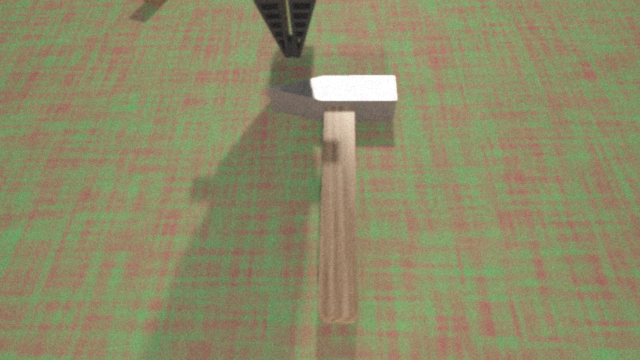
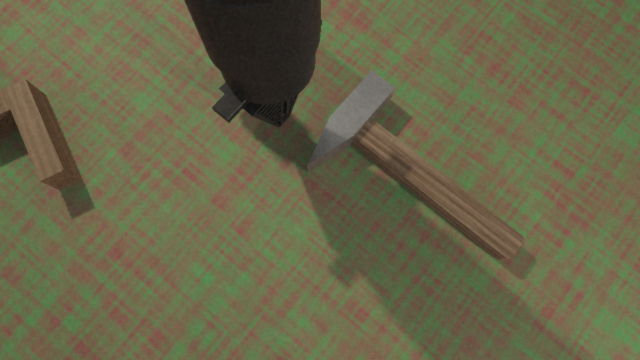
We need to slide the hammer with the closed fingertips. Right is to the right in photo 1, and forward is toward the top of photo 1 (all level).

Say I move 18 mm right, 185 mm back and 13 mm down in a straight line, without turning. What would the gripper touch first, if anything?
The hammer
